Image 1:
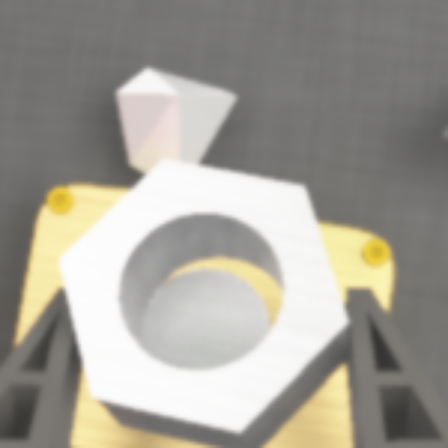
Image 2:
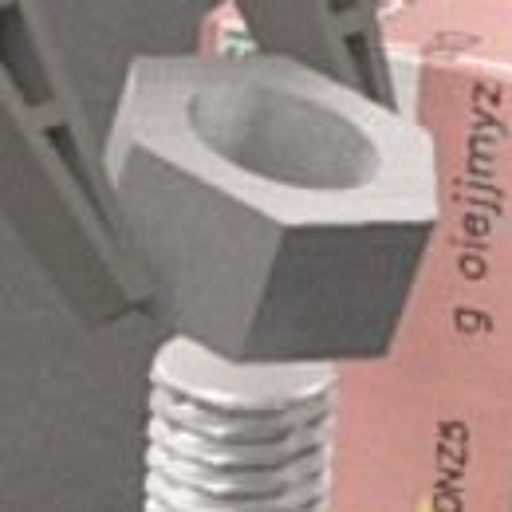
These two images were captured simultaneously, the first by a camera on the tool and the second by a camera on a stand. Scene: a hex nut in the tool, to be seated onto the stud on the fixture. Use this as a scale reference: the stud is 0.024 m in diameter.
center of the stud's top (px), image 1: (204, 334)
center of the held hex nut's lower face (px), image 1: (217, 330)
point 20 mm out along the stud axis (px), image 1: (198, 328)
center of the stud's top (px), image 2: (245, 361)
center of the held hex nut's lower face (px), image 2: (236, 278)
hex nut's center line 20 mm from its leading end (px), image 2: (283, 139)
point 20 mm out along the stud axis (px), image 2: (254, 212)
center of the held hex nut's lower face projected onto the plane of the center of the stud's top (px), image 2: (231, 366)
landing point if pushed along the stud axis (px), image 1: (219, 333)
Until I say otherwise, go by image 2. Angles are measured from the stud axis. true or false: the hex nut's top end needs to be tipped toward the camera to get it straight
false
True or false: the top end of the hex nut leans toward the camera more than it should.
True
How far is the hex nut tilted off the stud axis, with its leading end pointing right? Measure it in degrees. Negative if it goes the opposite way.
-14
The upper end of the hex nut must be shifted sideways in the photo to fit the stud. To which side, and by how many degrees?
Left, 14°
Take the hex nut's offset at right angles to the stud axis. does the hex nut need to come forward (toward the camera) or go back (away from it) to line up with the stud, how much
back, 2.0 mm
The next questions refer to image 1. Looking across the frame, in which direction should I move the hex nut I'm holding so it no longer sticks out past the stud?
To the left.
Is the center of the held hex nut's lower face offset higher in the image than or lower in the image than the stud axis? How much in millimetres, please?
higher, 0.1 mm
